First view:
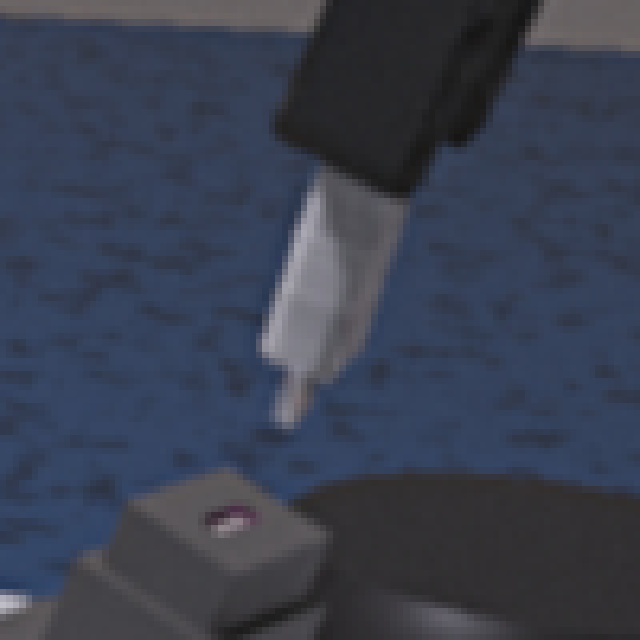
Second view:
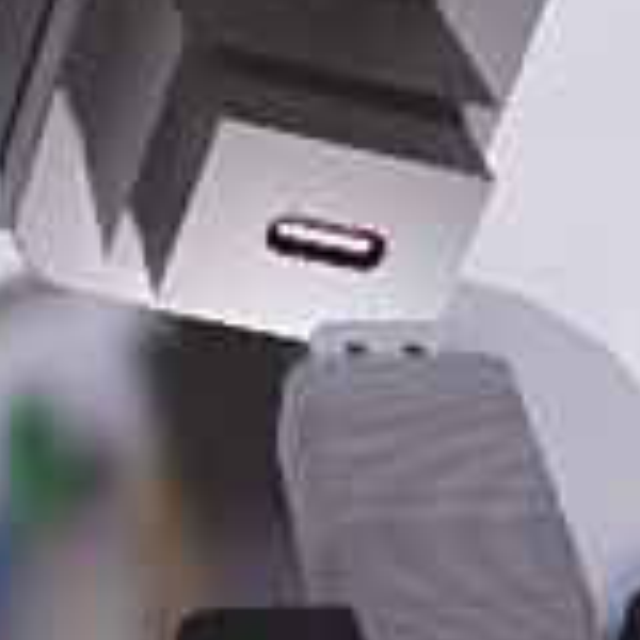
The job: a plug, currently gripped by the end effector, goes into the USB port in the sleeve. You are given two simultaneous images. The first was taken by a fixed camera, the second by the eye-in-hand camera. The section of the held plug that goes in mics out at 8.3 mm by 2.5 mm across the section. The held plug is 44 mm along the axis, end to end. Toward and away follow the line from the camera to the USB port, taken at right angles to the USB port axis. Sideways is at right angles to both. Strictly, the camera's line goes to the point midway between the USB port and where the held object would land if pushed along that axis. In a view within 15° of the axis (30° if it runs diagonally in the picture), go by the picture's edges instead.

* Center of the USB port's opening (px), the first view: [230, 518]
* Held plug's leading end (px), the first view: [290, 413]
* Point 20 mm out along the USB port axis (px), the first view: [300, 358]
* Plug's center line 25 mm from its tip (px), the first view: [361, 195]
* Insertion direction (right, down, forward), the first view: [-0.38, 0.82, 0.42]
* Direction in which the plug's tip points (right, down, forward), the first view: [-0.30, 0.87, 0.39]
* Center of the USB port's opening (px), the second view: [326, 243]
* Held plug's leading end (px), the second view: [372, 333]
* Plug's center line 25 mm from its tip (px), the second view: [452, 611]
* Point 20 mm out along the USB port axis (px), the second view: [389, 404]
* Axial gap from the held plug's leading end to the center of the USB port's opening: 14.0 mm
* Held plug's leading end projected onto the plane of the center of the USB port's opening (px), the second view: [329, 225]
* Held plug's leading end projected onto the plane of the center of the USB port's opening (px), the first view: [242, 525]
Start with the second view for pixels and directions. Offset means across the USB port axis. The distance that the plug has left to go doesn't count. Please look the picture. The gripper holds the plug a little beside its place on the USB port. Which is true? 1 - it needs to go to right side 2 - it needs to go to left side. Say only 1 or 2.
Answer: 2
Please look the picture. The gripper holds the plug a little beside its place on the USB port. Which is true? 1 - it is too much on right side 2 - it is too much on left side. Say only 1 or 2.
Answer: 1
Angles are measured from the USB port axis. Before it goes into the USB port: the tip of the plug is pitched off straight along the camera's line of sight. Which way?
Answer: Toward the lens
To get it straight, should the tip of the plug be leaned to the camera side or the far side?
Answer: Lean it 4° to the far side.
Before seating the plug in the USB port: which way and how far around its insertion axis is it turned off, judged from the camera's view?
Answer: counterclockwise 14°
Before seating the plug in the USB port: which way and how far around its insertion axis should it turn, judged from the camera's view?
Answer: clockwise 14°
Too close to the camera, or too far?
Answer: Too close.
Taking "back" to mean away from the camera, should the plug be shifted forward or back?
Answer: back
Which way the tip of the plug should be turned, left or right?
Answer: It should be turned to the left.
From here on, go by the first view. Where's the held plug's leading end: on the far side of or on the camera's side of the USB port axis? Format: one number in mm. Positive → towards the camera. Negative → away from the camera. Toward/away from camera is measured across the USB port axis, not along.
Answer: 0.3
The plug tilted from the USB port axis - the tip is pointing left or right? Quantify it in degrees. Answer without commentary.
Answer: Right, 5°
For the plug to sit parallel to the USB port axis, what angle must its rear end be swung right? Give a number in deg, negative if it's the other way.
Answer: 5
